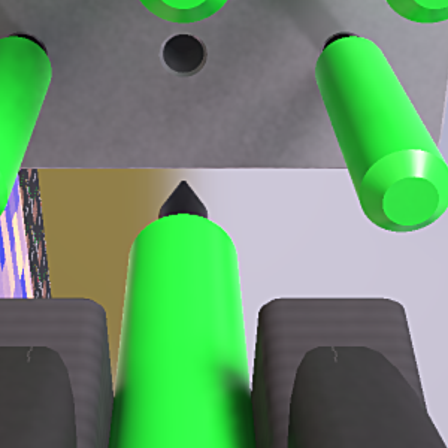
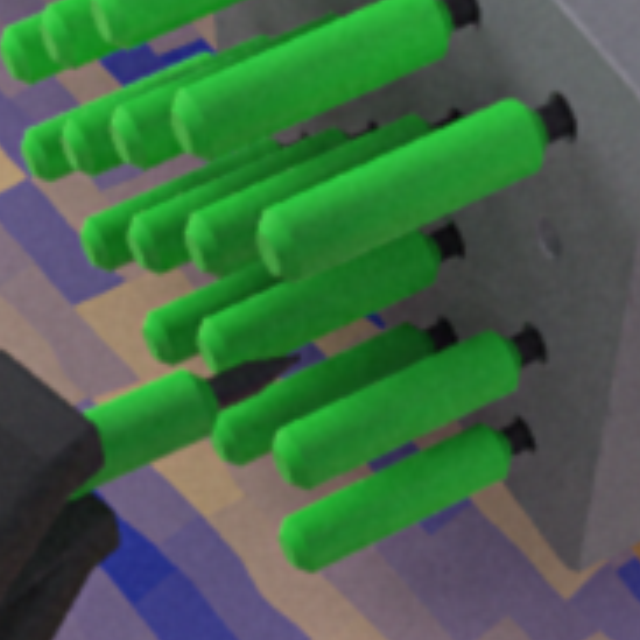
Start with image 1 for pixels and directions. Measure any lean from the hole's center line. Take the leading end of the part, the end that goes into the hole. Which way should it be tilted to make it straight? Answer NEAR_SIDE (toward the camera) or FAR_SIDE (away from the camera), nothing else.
NEAR_SIDE
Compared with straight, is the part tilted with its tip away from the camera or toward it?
It's tilted with its tip away from the camera.
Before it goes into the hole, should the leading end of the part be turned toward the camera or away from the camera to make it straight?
toward
